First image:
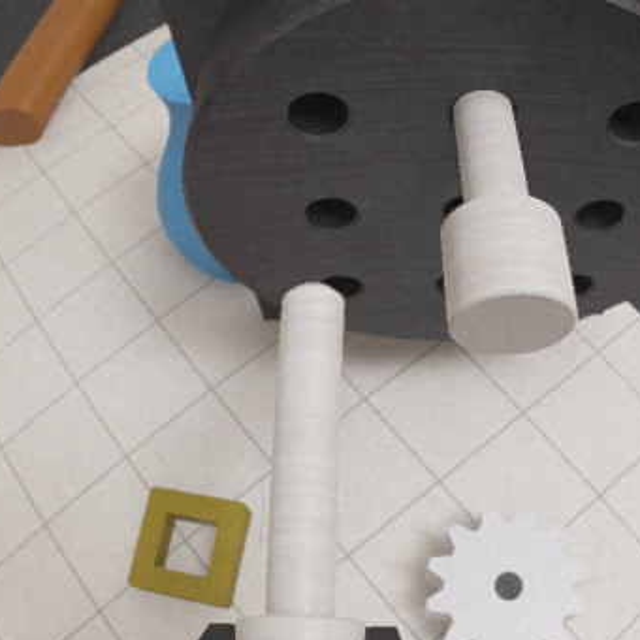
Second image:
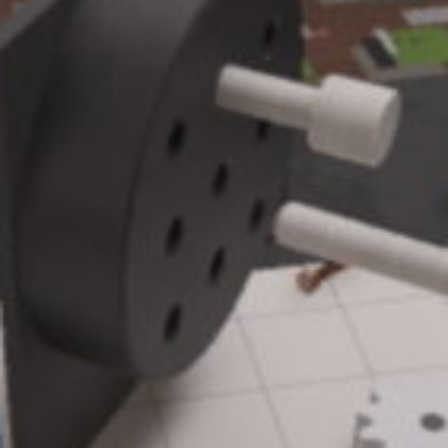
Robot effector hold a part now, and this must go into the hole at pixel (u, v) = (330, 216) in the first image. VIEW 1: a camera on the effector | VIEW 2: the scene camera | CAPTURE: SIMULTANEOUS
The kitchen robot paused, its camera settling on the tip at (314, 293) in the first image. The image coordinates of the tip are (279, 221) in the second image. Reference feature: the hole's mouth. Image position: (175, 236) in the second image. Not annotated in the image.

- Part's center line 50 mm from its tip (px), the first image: (301, 559)
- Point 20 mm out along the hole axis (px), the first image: (329, 287)
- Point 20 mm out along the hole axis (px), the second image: (238, 255)
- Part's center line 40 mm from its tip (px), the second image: (415, 264)
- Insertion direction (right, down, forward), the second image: [-0.89, -0.33, 0.30]
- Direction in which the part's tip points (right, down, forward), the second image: [-0.88, -0.35, 0.32]
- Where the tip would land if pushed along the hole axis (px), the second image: (174, 190)
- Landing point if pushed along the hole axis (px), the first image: (317, 169)
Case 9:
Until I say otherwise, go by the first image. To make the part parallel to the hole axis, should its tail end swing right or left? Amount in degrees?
Right, 2 degrees
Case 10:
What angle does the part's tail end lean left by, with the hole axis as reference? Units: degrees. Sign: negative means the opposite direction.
2
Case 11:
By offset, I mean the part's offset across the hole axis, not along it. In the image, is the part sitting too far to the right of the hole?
No
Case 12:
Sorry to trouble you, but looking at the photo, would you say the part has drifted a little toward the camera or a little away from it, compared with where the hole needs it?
toward
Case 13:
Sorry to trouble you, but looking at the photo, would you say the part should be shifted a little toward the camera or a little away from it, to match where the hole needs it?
away
